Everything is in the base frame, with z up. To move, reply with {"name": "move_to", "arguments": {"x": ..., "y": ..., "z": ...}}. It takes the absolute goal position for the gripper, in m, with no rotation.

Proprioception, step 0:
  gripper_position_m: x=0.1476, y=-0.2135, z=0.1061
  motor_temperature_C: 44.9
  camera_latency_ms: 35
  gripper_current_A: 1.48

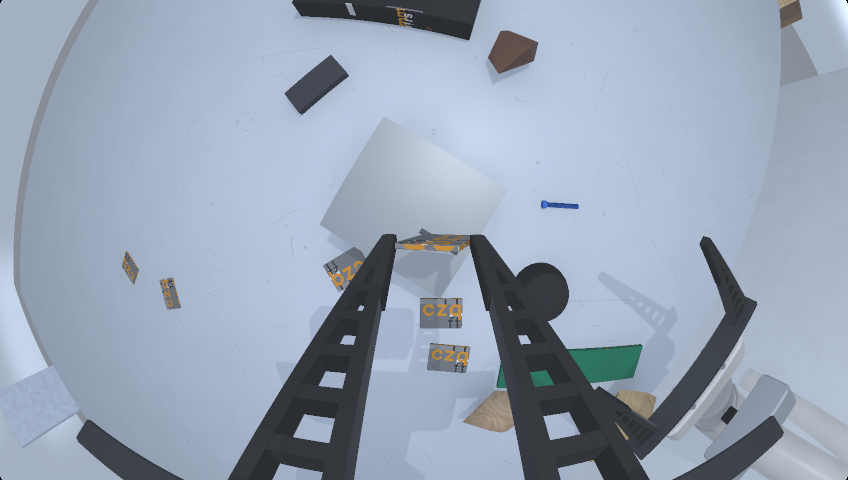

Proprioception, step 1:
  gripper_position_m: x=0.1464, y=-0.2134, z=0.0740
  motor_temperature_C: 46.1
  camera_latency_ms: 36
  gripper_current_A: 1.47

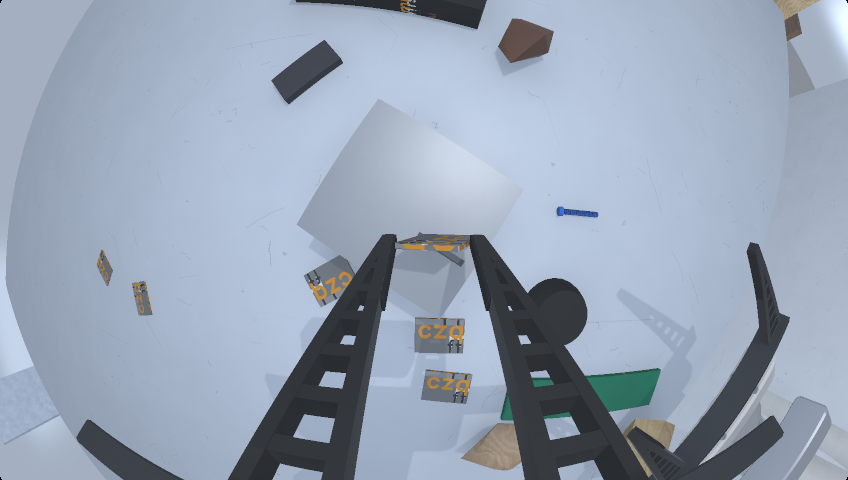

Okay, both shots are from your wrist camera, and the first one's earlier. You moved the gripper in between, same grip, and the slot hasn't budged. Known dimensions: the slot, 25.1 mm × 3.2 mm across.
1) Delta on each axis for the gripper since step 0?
x=-0.0012, y=0.0001, z=-0.0321
